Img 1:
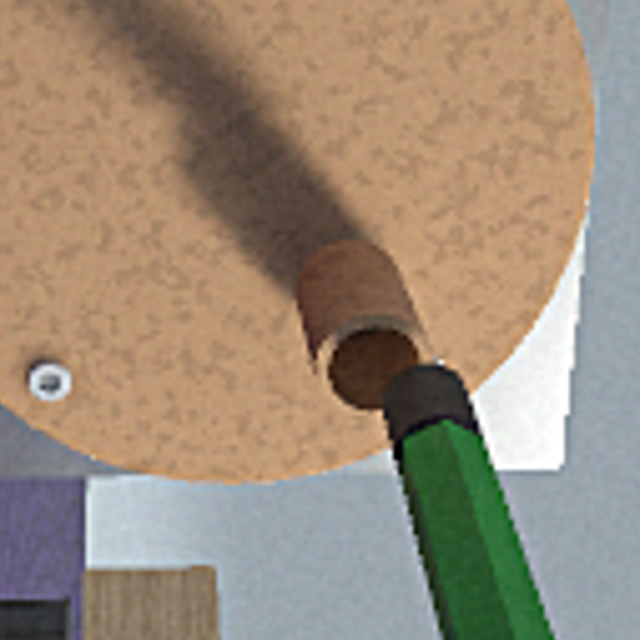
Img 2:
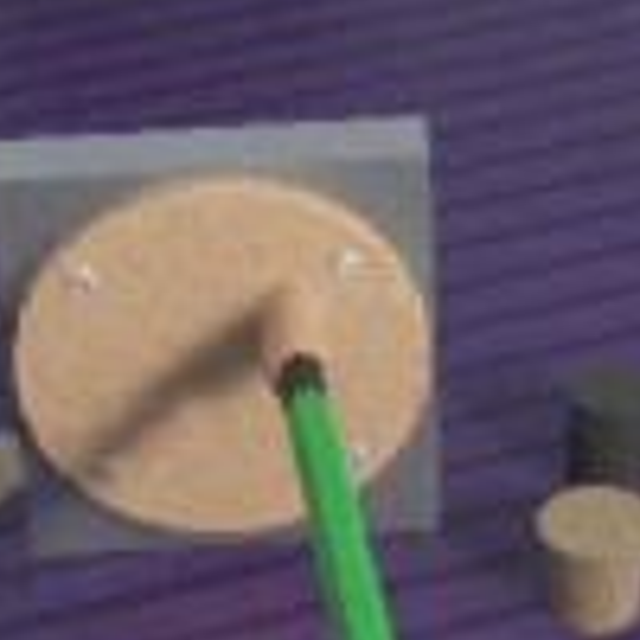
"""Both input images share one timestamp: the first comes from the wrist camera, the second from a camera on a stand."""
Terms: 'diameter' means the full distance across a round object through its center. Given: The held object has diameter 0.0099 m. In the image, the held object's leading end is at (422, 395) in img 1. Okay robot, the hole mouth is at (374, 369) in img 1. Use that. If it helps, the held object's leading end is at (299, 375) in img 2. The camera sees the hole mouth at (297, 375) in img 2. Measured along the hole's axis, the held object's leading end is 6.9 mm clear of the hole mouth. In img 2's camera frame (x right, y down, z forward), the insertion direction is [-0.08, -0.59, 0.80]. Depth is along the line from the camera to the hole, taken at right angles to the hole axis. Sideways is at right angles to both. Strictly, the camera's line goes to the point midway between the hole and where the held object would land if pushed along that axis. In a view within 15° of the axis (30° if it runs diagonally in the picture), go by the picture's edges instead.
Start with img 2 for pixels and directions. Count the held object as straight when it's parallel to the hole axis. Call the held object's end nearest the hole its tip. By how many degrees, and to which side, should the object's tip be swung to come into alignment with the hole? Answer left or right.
6 degrees, right

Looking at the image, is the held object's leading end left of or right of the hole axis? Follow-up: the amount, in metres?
Right, 0.0003 m

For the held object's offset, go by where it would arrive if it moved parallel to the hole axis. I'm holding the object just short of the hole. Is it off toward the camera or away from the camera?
It's off toward the camera.
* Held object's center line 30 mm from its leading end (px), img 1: (471, 555)
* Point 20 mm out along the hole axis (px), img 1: (400, 448)
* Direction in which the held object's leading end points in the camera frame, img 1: [-0.04, -0.50, 0.87]
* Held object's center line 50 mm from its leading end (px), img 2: (334, 519)
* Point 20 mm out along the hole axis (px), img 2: (301, 430)
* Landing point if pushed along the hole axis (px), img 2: (297, 356)
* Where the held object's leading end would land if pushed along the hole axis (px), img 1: (413, 370)

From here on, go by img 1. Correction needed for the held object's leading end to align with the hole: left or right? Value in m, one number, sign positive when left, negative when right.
0.0042

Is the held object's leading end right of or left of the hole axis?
Right

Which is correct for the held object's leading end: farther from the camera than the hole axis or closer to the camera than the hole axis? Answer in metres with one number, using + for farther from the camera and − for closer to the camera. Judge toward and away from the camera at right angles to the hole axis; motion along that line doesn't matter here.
0.0018

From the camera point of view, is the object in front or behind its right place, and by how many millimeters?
Behind, 1.8 mm

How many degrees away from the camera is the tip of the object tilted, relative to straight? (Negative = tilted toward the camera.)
-5°

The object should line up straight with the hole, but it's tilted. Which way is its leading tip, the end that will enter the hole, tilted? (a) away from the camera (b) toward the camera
b
